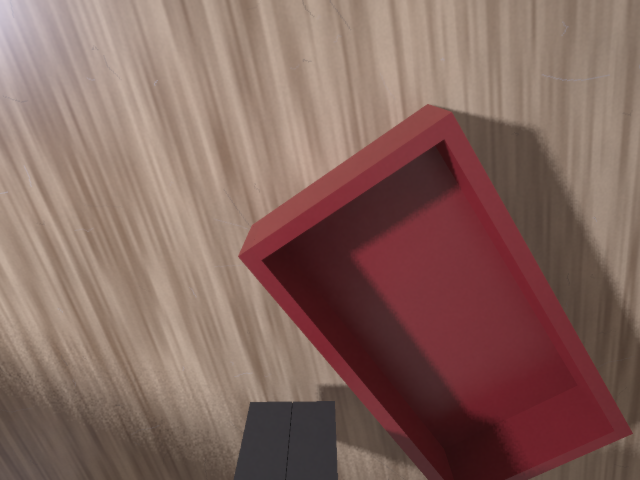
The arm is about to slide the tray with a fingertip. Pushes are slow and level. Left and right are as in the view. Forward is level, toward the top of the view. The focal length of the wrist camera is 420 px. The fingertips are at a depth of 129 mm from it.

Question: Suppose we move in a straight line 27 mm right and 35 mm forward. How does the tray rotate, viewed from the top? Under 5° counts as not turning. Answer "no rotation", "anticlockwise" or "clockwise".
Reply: clockwise

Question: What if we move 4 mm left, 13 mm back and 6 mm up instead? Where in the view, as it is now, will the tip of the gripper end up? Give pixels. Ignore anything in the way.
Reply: (281, 474)
